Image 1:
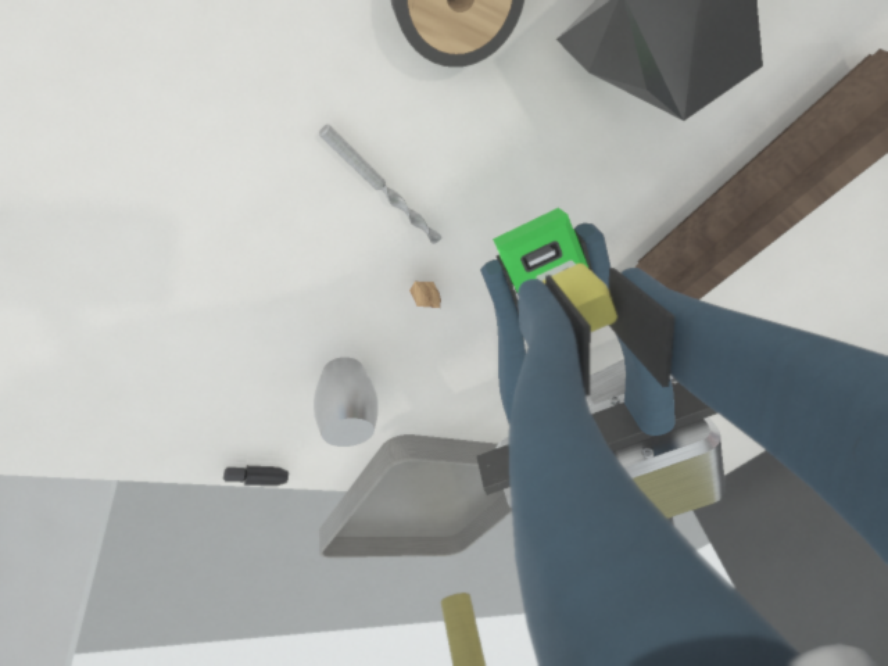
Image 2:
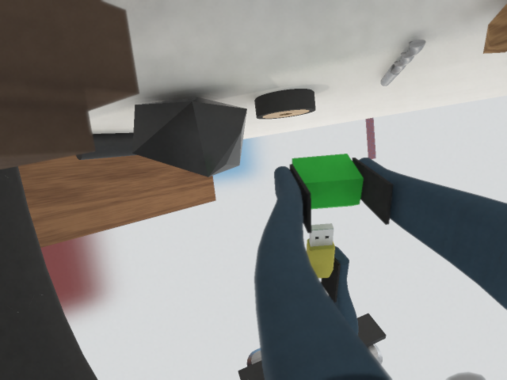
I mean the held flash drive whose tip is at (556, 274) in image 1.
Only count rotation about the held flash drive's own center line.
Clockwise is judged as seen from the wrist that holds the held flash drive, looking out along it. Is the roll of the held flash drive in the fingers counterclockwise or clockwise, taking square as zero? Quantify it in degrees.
20 degrees counterclockwise
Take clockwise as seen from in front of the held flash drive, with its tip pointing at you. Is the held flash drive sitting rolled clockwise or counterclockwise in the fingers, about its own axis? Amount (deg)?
20 degrees clockwise
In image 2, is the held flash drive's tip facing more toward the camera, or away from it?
toward
